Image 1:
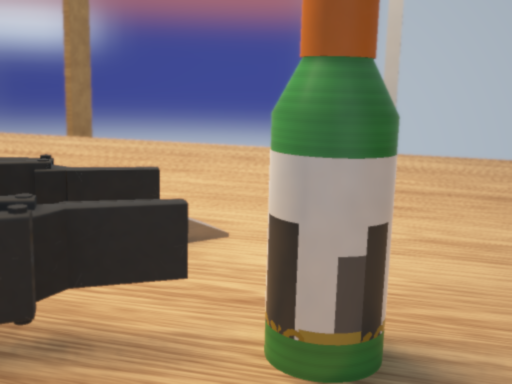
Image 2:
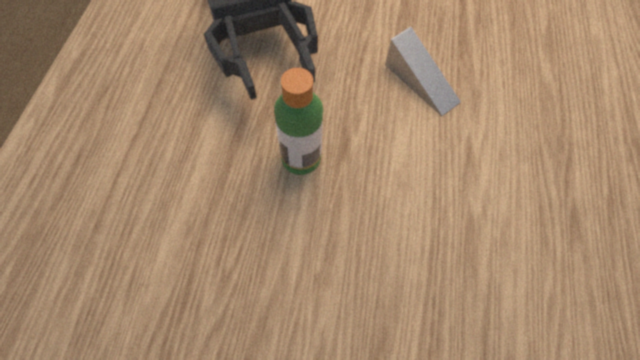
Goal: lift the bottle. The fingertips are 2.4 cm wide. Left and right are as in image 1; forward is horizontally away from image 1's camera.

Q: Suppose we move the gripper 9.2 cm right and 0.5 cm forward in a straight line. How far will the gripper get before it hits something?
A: About 5.3 cm
